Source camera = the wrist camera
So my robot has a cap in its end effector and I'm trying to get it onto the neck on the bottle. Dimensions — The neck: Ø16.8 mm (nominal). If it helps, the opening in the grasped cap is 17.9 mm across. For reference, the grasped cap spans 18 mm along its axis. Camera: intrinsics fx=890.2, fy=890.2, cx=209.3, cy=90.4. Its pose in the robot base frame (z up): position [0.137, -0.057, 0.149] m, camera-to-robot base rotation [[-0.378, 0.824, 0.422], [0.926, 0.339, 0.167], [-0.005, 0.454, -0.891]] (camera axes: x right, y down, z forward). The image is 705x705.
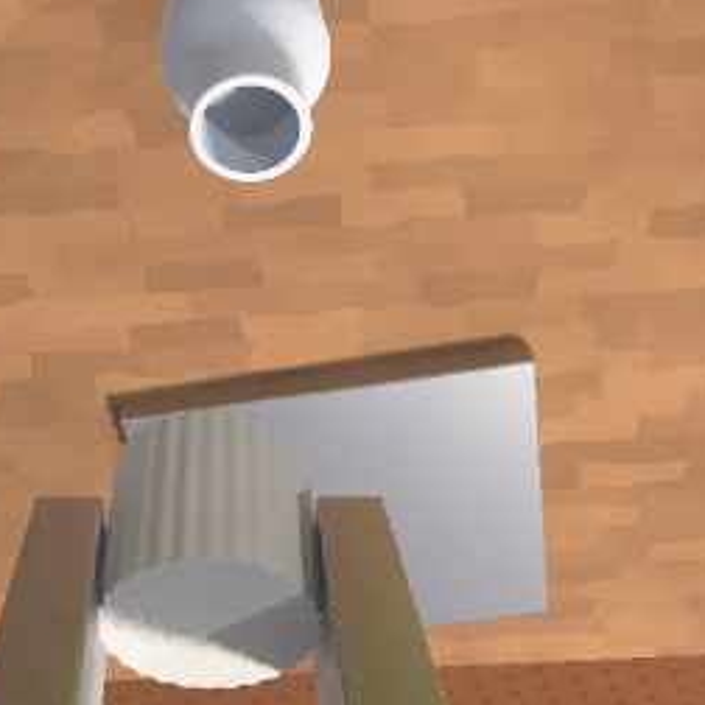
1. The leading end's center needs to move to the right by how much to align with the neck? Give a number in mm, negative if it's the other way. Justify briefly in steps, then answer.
Leading end at (211, 476), neck at (249, 130)
Gap along the axis ≈ 30.8 mm
Pushed straight on, it lands at (212, 304)
Its miss has a component of 42.0 px to the left
Scale that way ≈ 7.01 px/mm
Offset = 42.0 / 7.01 = 6.0 mm
Final answer: 6.0

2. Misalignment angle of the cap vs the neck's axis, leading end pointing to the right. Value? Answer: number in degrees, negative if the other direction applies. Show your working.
Leading end at (211, 476)
10 mm back along its center line: (210, 555)
If it were straight, that would be at (211, 553)
The difference has a component of 1.3 px to the left
At about 9.12 px/mm, that's 1.3 / 9.12 = 0.1 mm
Its rear end leans asin(0.1 / 10) = 1° that way, so its leading end points to the right
Final answer: 1

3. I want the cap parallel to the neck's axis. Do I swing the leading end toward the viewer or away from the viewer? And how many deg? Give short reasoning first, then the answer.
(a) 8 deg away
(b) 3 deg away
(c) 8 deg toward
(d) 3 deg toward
If it were straight, the cap would be seen about 50° from end-on
It's seen about 53° from end-on
Its rear end leans 53 - 50 = 3° away from the viewer, so its leading end points toward the viewer
Final answer: b

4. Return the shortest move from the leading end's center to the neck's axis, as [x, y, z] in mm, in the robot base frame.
[-29.7, -6.7, 0.0]

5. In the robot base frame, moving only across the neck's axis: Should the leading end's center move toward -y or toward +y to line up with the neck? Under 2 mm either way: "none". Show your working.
Move to the right ≈ 6.0 mm, along [-0.41, 0.91, 0.00]
Move away from the viewer ≈ -29.9 mm, along [0.91, 0.41, 0.00]
y: 6.0 × 0.91 + -29.9 × 0.41 = -6.8 mm
Final answer: -y

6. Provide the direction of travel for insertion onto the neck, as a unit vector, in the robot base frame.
[0.00, 0.00, -1.00]

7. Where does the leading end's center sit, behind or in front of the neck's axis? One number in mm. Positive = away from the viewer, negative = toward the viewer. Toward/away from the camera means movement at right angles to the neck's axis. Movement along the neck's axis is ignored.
29.9

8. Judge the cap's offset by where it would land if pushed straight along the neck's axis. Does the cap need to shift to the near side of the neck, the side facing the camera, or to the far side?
near
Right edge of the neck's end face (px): (311, 128)
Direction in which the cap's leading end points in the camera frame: [0.02, -0.49, 0.87]
